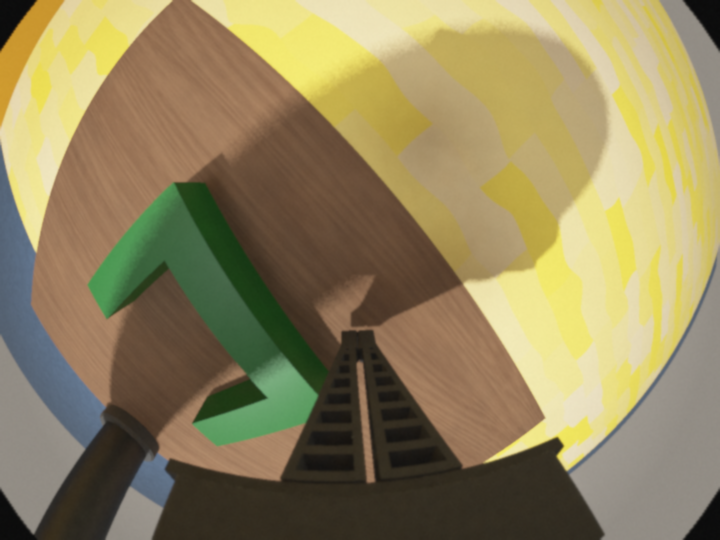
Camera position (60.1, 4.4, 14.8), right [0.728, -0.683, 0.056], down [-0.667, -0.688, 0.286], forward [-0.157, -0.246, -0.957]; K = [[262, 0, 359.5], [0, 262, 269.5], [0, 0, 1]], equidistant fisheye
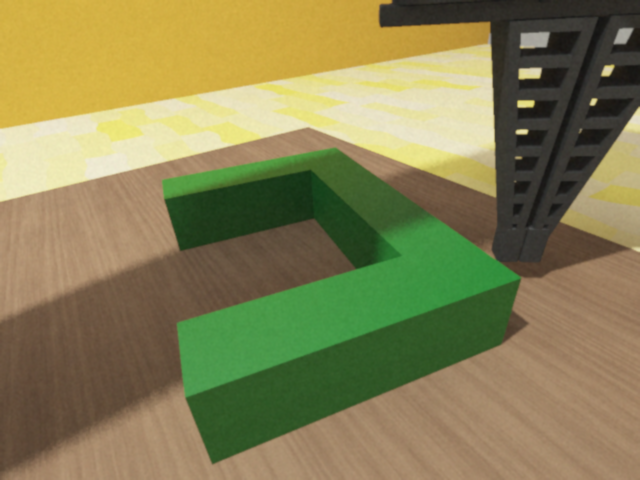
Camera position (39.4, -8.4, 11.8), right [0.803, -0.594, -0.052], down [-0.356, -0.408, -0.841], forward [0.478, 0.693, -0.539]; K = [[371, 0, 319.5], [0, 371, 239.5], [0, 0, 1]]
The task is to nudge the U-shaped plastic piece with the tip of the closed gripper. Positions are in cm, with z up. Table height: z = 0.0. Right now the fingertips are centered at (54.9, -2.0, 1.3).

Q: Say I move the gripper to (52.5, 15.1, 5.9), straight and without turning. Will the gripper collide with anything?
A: Yes
